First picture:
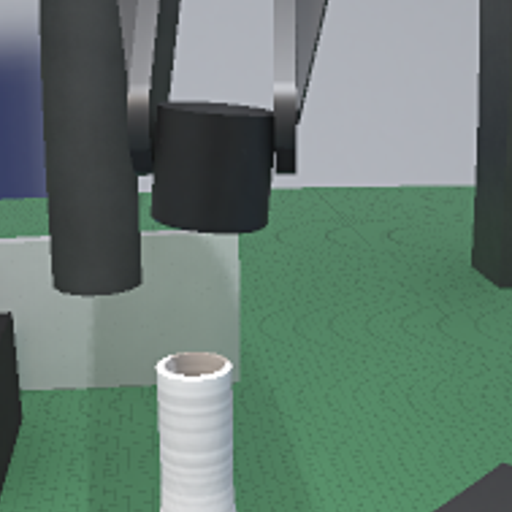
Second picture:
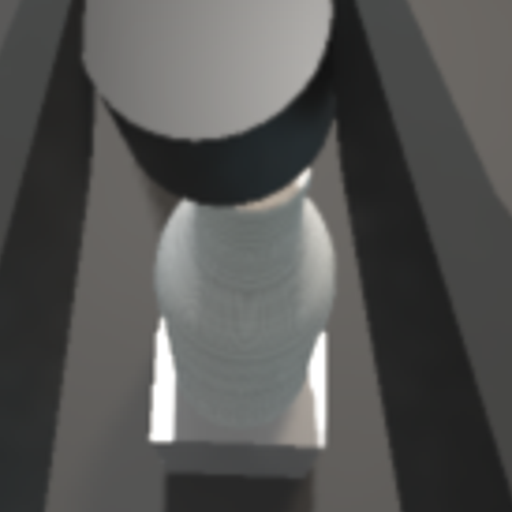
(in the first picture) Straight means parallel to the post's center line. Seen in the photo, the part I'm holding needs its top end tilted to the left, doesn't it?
Yes

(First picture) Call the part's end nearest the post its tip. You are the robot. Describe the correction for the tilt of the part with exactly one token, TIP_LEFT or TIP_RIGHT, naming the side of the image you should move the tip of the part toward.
TIP_RIGHT

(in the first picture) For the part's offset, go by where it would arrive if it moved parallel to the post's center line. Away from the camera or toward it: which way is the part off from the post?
away

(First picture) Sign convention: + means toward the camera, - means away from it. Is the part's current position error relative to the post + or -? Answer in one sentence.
The error is -.

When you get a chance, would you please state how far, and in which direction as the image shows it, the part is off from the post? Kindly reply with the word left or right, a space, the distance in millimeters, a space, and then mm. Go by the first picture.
right 2.6 mm

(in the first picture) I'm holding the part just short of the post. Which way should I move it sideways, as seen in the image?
Left.

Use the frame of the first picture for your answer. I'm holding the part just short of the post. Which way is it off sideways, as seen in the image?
Right.
